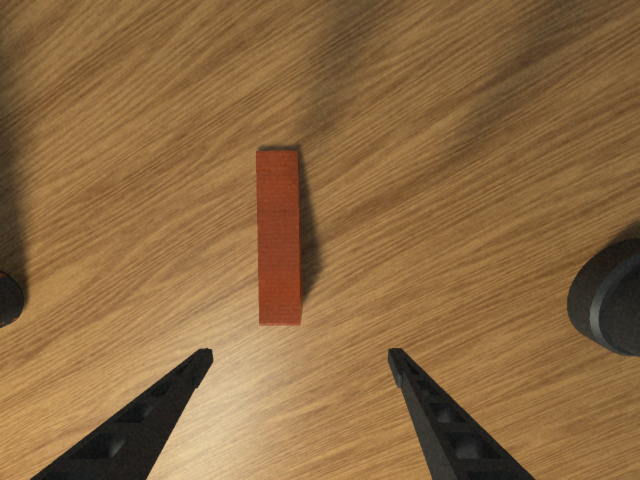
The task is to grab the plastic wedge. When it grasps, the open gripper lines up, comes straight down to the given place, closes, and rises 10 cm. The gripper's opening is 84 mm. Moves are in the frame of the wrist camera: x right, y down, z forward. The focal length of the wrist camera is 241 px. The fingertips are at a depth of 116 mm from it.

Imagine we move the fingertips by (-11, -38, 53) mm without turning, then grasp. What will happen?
It's held firmly, and lifts cleanly.

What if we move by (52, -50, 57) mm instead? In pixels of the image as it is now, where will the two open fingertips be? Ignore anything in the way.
(321, 247) and (438, 247)

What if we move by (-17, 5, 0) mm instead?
(178, 365) and (352, 365)

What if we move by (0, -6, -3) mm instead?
(210, 344) and (389, 343)

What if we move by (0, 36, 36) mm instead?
(238, 384) and (371, 384)
